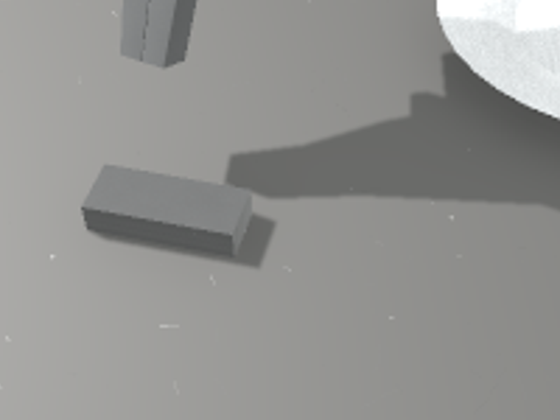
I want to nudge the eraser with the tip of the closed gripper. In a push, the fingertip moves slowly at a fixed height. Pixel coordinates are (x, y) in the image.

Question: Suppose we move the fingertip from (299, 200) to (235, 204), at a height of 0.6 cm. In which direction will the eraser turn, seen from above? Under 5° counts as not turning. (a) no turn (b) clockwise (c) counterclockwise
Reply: a
